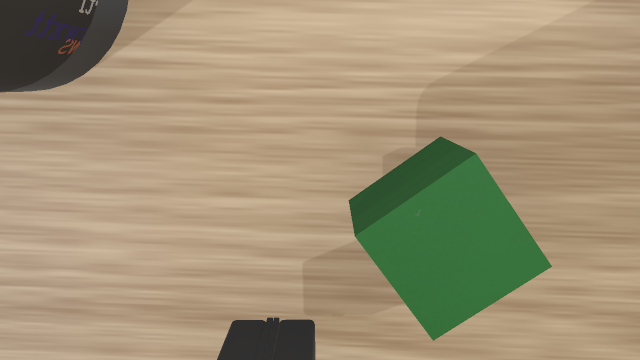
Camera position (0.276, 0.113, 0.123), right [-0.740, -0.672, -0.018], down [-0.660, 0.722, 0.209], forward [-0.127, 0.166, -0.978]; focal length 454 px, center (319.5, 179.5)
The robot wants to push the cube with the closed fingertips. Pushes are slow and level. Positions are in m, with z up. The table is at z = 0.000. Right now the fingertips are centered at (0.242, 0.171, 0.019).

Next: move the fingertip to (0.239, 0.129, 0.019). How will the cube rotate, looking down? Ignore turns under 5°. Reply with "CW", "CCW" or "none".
CW

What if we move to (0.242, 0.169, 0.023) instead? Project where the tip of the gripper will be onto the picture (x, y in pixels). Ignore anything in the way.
(278, 349)
